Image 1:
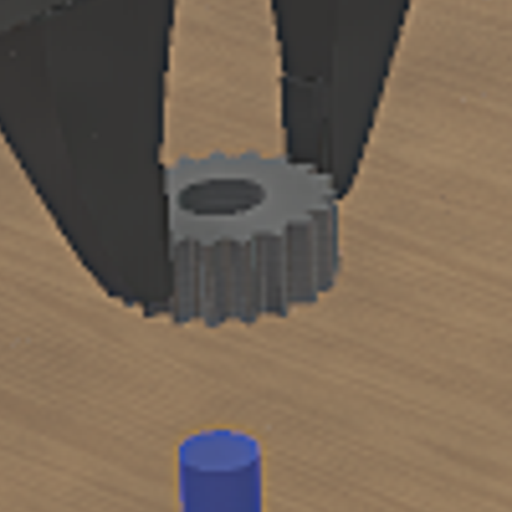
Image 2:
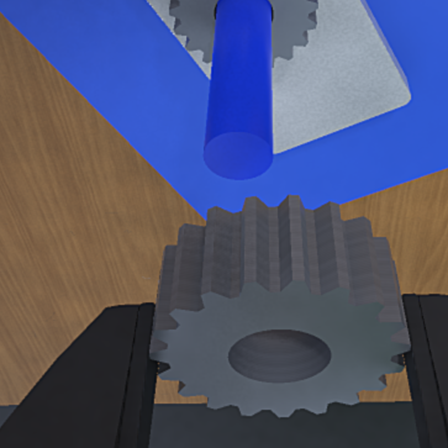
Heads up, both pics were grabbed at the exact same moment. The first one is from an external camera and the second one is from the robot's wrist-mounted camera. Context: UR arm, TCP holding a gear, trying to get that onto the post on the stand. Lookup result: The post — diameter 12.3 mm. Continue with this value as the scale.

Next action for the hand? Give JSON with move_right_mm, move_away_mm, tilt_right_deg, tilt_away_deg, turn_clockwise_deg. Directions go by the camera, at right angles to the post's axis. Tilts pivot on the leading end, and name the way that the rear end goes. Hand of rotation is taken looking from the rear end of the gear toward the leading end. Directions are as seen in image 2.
{"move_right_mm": -6.4, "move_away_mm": 3.1, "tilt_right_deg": 0, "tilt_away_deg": 2, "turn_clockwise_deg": 0}
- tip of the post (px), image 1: [218, 451]
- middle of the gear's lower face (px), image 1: [227, 277]
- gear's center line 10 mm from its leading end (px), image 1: [222, 215]
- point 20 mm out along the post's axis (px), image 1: [213, 333]
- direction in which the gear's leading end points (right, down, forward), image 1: [0.09, 0.87, 0.48]
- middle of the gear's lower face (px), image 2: [277, 273]
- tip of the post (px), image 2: [238, 156]
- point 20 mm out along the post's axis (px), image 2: [234, 251]
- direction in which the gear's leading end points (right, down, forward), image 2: [-0.01, -0.65, 0.76]
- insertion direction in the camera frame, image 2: [0.00, -0.68, 0.73]
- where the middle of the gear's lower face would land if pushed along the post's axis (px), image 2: [275, 144]
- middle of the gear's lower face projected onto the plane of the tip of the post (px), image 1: [233, 428]

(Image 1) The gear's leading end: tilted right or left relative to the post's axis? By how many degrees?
right, 1.3°

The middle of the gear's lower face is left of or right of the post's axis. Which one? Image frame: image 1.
right

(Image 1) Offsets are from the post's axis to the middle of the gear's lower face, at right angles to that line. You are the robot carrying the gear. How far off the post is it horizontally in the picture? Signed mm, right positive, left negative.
+2 mm
